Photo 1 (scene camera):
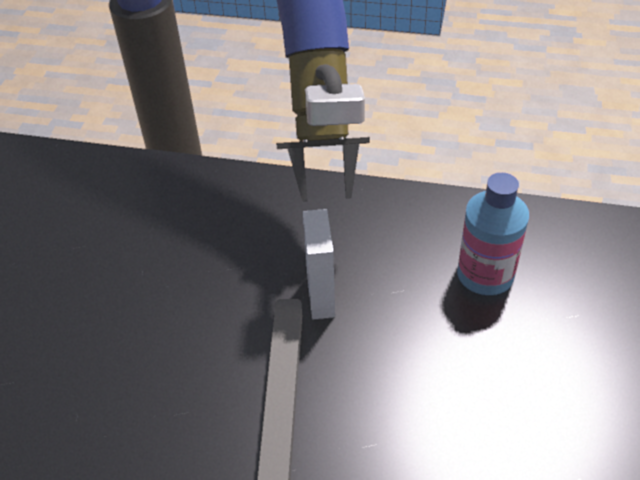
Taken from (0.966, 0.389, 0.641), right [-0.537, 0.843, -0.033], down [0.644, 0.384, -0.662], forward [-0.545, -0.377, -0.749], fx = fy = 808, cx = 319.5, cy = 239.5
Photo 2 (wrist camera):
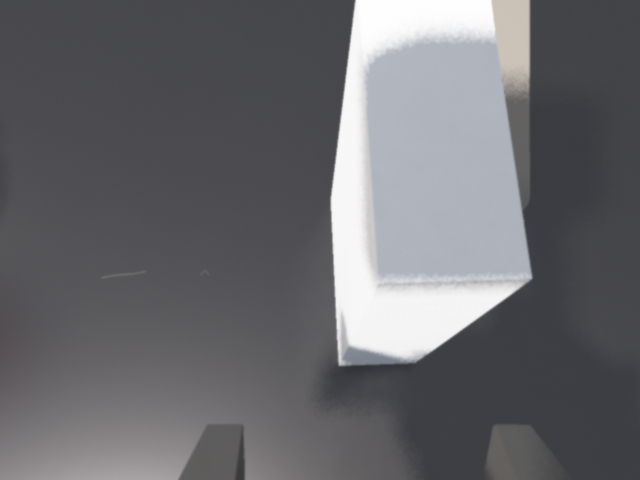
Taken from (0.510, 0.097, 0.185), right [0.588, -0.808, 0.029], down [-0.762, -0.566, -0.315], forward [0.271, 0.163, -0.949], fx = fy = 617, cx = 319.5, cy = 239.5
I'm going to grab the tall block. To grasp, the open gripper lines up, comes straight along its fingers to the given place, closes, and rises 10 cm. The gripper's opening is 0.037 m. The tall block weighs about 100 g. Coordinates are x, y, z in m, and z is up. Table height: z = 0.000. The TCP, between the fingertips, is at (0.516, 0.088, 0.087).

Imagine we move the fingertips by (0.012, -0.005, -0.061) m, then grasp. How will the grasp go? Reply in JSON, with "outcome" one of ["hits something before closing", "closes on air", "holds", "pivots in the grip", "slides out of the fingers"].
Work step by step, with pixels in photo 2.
Open fingertips: (311, 417) and (459, 417)
Their height above the table: 0.026 m
Way in: clear.
Between the pads: nothing. They close 0.017 m short of it.
Answer: {"outcome": "closes on air"}
